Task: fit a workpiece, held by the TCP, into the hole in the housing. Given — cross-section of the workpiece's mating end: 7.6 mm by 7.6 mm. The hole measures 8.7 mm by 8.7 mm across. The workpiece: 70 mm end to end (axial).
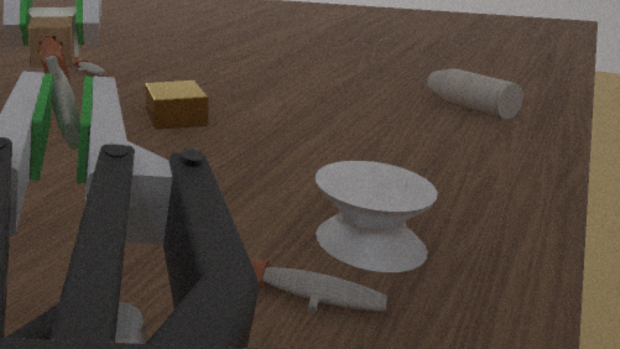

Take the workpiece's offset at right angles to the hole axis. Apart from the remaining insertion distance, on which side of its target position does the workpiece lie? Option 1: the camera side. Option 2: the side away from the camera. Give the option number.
1
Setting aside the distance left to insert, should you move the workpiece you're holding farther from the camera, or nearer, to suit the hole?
Farther
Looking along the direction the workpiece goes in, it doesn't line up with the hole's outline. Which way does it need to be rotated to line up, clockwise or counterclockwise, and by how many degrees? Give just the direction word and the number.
clockwise 12
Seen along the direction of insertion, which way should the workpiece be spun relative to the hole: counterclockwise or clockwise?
It should be spun clockwise.
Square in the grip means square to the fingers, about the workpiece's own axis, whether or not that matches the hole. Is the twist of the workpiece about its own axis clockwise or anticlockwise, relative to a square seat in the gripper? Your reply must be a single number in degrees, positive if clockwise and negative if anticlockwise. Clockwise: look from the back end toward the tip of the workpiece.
-18
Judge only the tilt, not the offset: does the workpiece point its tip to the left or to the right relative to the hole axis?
left
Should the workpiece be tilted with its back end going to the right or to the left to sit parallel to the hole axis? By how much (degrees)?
9° left
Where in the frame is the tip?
(49, 46)
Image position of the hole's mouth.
(50, 47)
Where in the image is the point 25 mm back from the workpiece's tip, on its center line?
(55, 70)
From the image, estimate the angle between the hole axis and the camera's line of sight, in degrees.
19
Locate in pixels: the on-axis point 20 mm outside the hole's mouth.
(45, 66)
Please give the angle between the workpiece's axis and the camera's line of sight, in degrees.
19
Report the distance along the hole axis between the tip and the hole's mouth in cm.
0.3 cm
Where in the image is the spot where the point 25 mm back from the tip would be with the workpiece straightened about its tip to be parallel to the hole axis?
(43, 70)
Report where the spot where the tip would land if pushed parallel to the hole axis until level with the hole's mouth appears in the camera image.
(50, 43)
